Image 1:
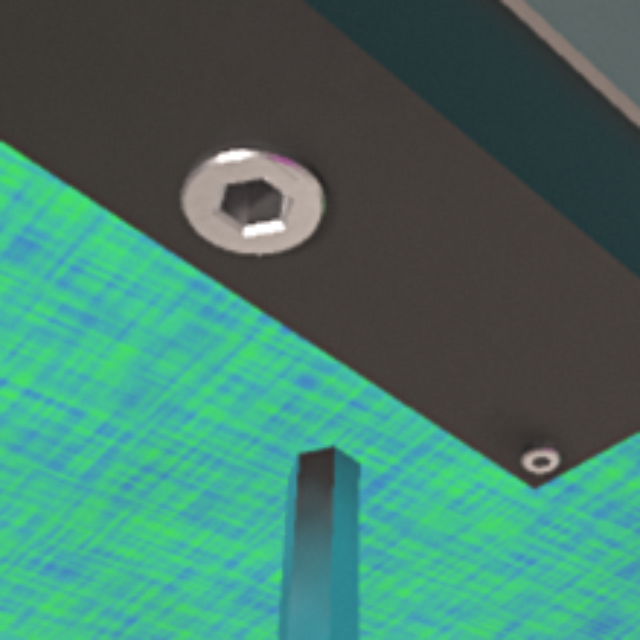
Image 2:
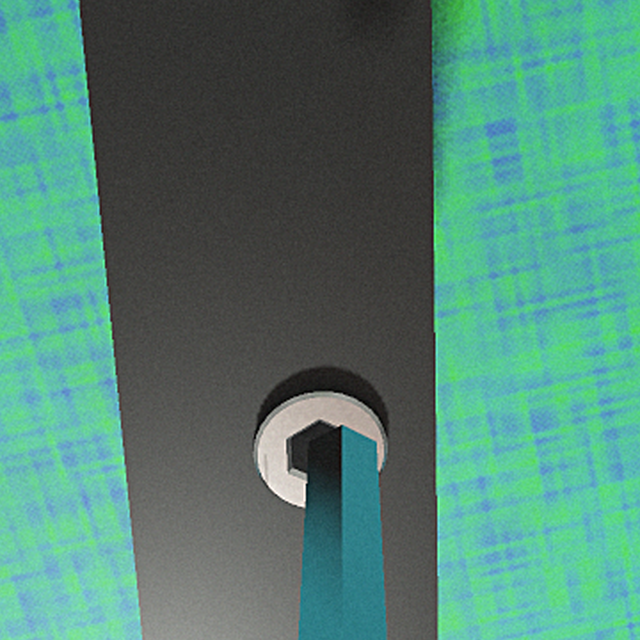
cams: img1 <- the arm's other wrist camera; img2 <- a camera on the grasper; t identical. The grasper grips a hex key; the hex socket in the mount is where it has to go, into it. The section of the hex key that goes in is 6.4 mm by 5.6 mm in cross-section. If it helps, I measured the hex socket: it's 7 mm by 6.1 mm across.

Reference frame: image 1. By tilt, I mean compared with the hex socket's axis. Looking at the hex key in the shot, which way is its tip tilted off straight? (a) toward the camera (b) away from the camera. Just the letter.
b

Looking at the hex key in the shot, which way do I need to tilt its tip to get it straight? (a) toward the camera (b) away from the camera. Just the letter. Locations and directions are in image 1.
a

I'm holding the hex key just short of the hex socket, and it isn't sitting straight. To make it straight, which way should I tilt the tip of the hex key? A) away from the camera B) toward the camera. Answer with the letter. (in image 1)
B

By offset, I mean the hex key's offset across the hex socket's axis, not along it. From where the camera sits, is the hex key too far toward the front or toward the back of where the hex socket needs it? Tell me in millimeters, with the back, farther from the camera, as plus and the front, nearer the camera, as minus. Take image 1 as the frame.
+9 mm

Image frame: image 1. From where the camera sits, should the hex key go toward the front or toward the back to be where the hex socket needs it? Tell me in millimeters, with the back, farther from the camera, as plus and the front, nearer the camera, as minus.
-9 mm

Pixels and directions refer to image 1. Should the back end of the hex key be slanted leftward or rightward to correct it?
It should be slanted leftward.

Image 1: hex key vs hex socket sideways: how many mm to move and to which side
10 mm, left
